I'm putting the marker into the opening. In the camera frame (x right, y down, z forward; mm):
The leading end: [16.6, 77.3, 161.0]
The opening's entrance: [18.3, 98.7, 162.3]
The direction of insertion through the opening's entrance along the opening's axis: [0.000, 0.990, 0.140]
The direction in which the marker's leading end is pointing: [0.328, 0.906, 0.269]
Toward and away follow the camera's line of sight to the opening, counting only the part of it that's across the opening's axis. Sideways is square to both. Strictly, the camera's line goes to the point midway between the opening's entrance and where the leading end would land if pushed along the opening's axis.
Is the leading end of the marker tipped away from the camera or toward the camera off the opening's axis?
Away

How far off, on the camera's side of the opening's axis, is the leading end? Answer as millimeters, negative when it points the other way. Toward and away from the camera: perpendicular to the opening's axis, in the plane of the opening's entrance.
-1.4

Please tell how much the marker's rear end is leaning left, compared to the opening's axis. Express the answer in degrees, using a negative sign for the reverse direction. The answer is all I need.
18

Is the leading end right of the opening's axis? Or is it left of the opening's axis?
Left
